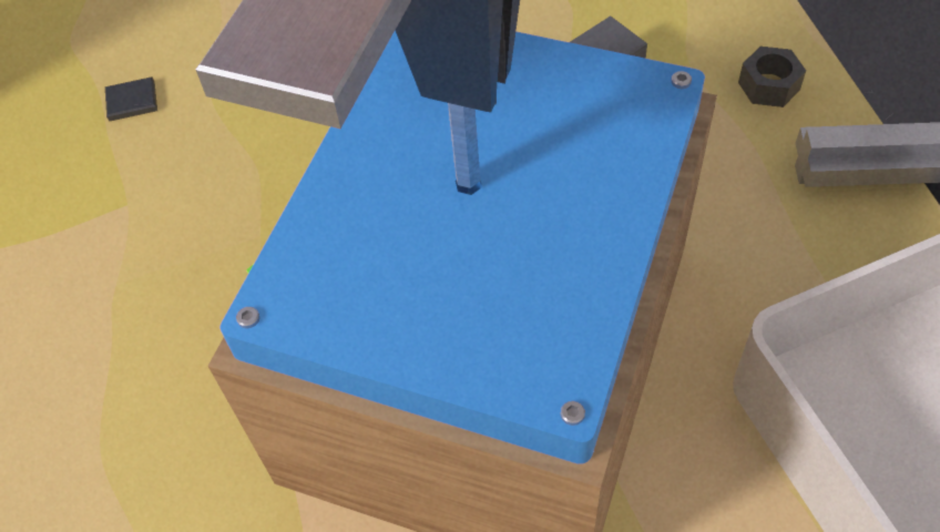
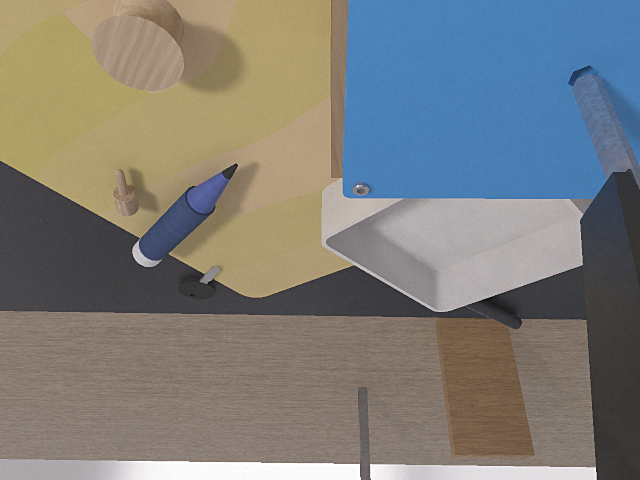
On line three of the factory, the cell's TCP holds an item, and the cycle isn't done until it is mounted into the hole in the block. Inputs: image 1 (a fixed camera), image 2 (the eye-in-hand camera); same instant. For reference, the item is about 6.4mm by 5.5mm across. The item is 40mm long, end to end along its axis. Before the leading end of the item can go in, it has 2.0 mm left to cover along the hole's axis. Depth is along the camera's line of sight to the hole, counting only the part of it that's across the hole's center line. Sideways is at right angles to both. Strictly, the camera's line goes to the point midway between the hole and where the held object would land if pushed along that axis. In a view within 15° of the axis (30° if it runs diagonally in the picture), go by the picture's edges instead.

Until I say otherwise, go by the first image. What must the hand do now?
It's lined up and straight, so slide it straight in.
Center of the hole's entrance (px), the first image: (468, 184)
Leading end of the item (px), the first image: (468, 178)
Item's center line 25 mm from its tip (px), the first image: (461, 107)
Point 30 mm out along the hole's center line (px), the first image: (461, 98)
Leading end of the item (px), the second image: (585, 83)
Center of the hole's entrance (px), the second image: (583, 77)
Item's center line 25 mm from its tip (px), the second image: (618, 161)
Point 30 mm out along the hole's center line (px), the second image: (622, 173)
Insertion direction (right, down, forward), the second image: [0.01, -0.83, 0.56]
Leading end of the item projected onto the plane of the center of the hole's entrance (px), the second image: (583, 77)
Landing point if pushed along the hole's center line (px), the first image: (468, 183)
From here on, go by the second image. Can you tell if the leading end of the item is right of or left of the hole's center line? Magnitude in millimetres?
0.0 mm
